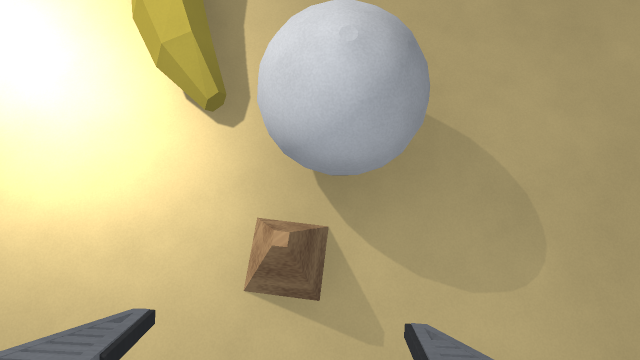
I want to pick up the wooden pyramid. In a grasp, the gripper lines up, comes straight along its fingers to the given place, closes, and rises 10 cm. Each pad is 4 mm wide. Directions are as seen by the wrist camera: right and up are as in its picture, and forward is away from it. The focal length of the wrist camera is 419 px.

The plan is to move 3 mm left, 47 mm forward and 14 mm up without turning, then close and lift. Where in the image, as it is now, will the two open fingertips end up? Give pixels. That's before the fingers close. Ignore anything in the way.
[197, 239] and [372, 248]

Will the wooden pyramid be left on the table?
No
